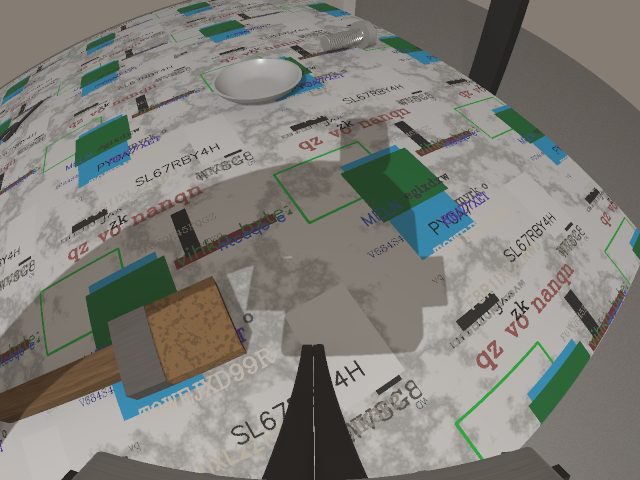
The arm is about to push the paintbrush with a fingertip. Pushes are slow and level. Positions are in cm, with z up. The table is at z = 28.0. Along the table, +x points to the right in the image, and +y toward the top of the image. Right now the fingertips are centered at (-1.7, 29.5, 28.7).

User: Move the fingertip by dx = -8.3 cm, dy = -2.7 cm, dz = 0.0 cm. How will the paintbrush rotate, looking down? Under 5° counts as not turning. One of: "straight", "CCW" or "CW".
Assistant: straight
